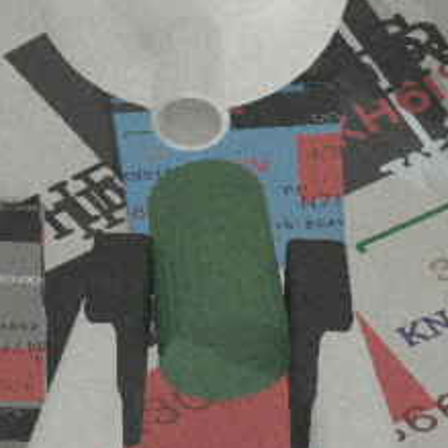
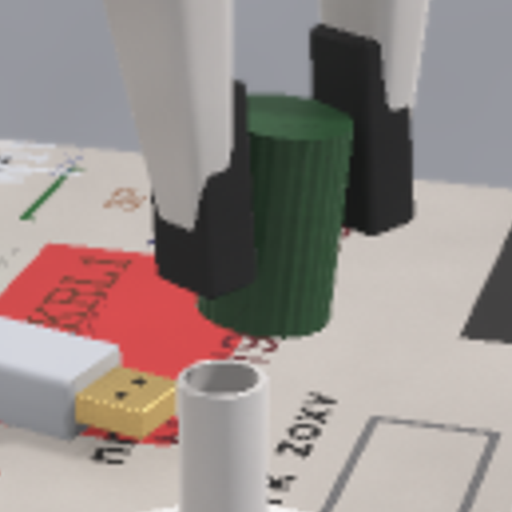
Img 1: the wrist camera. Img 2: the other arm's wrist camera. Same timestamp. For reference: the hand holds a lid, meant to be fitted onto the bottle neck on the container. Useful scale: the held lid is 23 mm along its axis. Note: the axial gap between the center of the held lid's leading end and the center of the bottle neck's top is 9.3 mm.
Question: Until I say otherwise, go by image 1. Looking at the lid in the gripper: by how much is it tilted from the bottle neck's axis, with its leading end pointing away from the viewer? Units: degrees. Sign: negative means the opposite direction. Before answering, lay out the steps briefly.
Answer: If it were straight, the lid would be seen about 46° from end-on
It's seen about 49° from end-on
Its back end leans 49 - 46 = 3° away from the viewer, so its leading end points toward the viewer
So: -3
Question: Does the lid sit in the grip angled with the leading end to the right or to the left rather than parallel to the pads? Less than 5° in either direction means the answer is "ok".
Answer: Left
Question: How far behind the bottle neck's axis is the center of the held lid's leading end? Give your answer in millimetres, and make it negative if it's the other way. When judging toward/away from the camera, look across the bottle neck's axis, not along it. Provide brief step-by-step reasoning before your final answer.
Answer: Image 1: leading end at [205, 200], bottle neck at [189, 122]
Image 2: leading end at [262, 310], bottle neck at [222, 378]
Let g be the gap along the axis, d the offset away from image 1's camera, and s the offset to the right in image 1
s ≈ 2.0 mm
In image 1 it looks 9.7 mm out along the axis: 0.67 g + 0.74 d - 0.01 s = 9.7
In image 2 it looks 7.4 mm out along the axis: 0.9 g - 0.33 d + 0.28 s = 7.4
Solving: g = 9.3 mm, d = 4.7 mm
So: 4.7
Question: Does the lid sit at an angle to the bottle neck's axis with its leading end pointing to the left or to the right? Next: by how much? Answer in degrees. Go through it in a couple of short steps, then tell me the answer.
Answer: Leading end at [205, 200]
20 mm back along its center line: [223, 338]
If it were straight, that would be at [207, 331]
The difference has a component of 16.1 px to the right
At about 8.86 px/mm, that's 16.1 / 8.86 = 1.8 mm
Its back end leans asin(1.8 / 20) = 5° that way, so its leading end points to the left
So: Left, 5°
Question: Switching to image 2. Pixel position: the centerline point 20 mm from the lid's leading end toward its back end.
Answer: [282, 140]
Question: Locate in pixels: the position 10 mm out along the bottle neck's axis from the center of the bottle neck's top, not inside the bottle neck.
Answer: [221, 296]
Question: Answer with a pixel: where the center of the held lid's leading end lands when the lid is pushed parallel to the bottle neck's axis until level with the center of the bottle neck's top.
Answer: [263, 386]
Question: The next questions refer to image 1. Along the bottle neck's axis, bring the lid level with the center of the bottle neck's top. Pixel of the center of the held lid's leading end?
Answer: [205, 149]
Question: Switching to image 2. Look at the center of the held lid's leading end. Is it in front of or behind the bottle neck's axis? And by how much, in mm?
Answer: In front, 2.2 mm
